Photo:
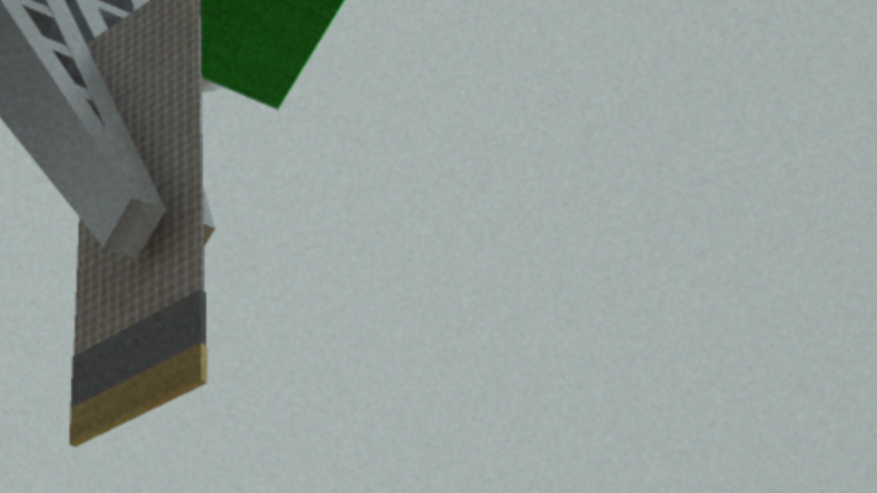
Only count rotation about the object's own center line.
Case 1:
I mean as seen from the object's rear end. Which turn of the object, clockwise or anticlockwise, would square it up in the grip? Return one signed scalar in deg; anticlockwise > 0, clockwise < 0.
-12.9

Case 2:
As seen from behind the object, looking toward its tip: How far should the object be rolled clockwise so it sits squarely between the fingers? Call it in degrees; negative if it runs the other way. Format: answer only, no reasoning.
12.9
